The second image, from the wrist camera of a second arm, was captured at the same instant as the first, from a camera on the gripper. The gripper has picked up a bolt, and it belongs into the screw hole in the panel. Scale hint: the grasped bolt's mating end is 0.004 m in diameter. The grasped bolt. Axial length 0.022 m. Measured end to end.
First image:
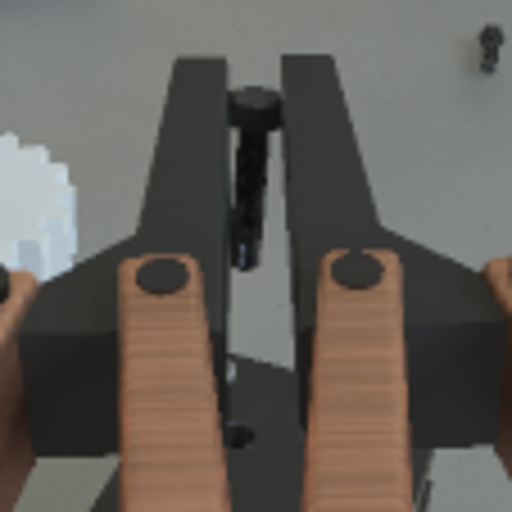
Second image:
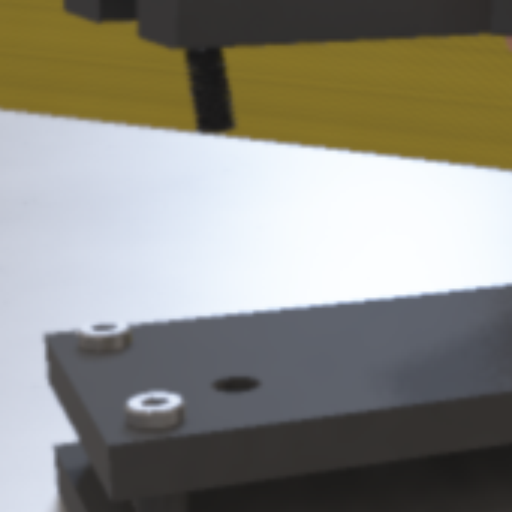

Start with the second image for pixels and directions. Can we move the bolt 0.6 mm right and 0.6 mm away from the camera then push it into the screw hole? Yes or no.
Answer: No. Swing the bolt's top 6° right and 2° away from the camera, pivoting on its bottom. Then make that move, and guide it straight in.
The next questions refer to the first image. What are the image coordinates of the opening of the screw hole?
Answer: (237, 434)
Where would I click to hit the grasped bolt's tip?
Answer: (244, 263)
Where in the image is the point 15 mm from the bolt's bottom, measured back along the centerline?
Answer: (252, 150)
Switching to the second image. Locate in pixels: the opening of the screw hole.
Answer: (236, 384)
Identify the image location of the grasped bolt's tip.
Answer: (216, 129)
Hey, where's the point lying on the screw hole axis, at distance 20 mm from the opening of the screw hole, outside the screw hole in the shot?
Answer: (226, 190)
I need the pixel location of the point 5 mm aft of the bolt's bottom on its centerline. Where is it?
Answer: (208, 77)
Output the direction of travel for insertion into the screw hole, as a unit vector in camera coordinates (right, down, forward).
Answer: [-0.03, 0.95, 0.32]
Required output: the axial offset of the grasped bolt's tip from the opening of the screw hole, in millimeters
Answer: 26.1
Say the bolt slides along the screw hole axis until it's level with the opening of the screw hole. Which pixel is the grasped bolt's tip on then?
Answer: (229, 386)
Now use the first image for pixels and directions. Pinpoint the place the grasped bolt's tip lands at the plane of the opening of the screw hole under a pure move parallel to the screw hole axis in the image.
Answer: (236, 429)
